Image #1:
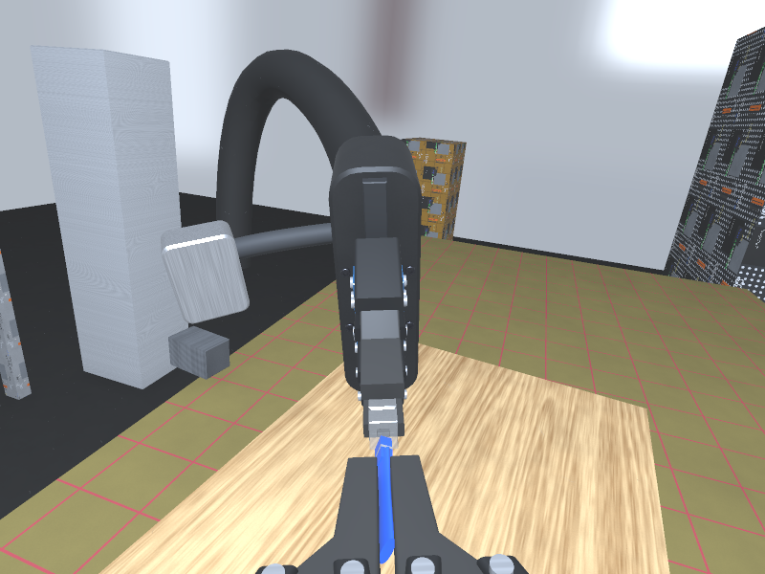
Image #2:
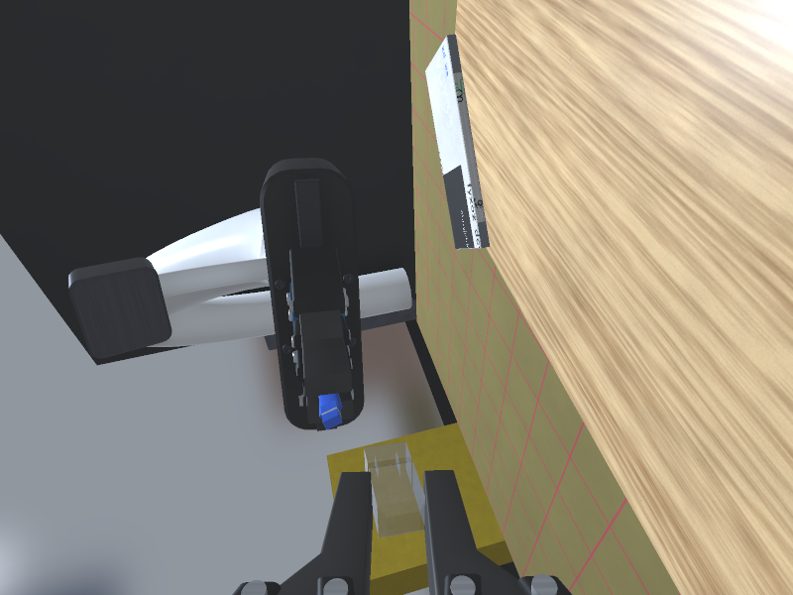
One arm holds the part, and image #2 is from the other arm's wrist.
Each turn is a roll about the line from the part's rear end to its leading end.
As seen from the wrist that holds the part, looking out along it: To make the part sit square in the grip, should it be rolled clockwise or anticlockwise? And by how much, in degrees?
anticlockwise, 21°
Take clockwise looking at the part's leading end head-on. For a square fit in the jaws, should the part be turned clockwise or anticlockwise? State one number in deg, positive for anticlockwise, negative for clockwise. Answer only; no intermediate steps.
-21
